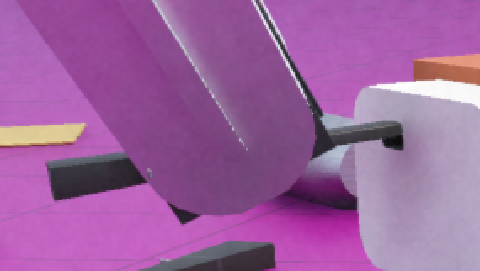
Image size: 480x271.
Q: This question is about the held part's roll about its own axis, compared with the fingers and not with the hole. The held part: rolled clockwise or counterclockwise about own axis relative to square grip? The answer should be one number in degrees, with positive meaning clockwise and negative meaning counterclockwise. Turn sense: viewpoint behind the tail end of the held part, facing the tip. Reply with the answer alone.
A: -27
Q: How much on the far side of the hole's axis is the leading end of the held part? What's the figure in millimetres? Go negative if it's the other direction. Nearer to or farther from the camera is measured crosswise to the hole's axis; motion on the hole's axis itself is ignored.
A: -4.3
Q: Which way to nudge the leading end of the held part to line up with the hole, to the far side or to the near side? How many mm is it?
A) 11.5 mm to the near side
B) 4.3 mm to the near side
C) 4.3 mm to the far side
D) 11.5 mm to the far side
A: C
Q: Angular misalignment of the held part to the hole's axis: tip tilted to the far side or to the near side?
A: near side
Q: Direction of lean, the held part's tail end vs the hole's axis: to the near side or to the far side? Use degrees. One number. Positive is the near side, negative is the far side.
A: -15
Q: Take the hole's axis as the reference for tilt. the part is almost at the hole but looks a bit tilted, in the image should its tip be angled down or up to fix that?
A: its tip should be angled down.
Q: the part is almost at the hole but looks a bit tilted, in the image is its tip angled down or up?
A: its tip is angled up.
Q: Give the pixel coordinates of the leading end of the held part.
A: (398, 127)
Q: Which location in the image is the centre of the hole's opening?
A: (392, 140)
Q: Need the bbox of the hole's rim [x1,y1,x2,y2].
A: [382, 129, 403, 150]
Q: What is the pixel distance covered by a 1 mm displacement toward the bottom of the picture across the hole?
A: 7.8
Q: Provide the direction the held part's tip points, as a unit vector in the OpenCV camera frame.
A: [0.94, -0.16, 0.30]
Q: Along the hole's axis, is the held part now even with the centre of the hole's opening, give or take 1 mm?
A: yes
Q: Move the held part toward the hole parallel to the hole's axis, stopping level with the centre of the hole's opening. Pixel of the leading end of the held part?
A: (405, 126)
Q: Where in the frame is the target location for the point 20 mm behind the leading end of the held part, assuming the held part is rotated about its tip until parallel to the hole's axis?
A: (249, 141)
